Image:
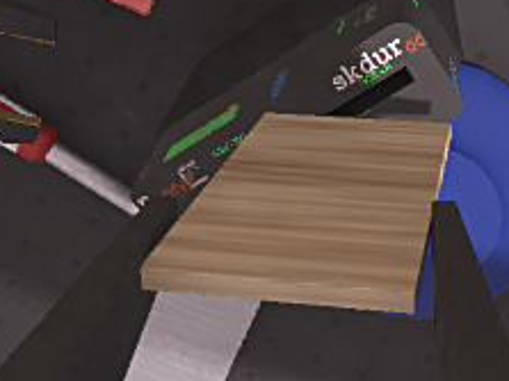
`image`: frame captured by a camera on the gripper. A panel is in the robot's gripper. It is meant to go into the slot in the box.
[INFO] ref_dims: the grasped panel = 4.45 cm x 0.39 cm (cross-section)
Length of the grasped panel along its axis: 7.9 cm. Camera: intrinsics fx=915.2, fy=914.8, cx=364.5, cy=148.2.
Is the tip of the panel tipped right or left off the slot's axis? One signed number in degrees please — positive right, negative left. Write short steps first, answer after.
Tip at [356, 125]
50 mm back along its center line: [312, 213]
If it were straight, that would be at [344, 232]
The difference has a component of 34.0 px left
At about 5.33 px/mm, that's 34.0 / 5.33 = 6.4 mm
Its tail end leans asin(6.4 / 50) = 7° that way, so its tip points right
Final answer: 7
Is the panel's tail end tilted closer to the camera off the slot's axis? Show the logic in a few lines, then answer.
Tip at [356, 125]
50 mm back along its center line: [312, 213]
If it were straight, that would be at [344, 232]
The difference has a component of 12.9 px closer to the camera
At about 4.62 px/mm, that's 12.9 / 4.62 = 2.8 mm
Its tail end leans asin(2.8 / 50) = 3° that way, so its tip points farther from the camera
Final answer: yes
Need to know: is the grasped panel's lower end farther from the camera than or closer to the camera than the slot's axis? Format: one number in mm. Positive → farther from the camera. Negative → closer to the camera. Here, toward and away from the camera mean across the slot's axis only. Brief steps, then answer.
Tip at [356, 125], slot at [334, 119]
Gap along the axis ≈ 12.6 mm
Pushed straight in, it lands at [359, 105]
Its miss has a component of 17.3 px closer to the camera
Scale that way ≈ 3.66 px/mm
Offset = 17.3 / 3.66 = 4.7 mm
Final answer: -4.7
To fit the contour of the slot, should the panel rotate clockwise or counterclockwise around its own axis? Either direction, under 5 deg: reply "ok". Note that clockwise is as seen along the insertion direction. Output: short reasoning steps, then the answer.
Across its tip, its midline runs from [265, 120] to [450, 131]
Matched to the slot, that would run from [282, 168] to [436, 79]
So it's rolled about 34° clockwise
Final answer: counterclockwise
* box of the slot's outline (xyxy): [257, 65, 415, 169]
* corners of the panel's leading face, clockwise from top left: [265, 112], [450, 123], [450, 138], [266, 127]
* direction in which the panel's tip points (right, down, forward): [0.16, -0.35, 0.92]
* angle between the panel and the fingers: 8 deg
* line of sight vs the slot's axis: 24 deg
